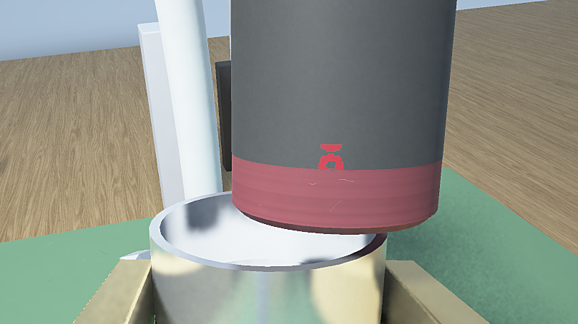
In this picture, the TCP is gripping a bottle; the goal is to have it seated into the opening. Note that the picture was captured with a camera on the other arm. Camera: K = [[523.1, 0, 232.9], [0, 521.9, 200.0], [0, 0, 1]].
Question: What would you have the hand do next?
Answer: Swing the bottle's back end 4° to the near side, pivoting on its leading end. Shift the bottle 16 mm left and 6 mm to the far side. Then slide it straight in.

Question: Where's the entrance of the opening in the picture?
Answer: (266, 221)

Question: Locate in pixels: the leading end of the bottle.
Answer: (331, 207)

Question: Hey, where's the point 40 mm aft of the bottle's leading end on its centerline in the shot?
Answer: (337, 41)

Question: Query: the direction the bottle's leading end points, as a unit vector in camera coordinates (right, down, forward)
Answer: [0.00, 0.97, 0.23]

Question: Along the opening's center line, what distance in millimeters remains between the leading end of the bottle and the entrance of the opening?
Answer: 6 mm

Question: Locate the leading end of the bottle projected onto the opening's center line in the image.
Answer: (266, 198)

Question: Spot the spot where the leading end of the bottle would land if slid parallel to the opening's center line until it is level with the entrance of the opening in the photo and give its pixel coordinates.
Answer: (329, 231)
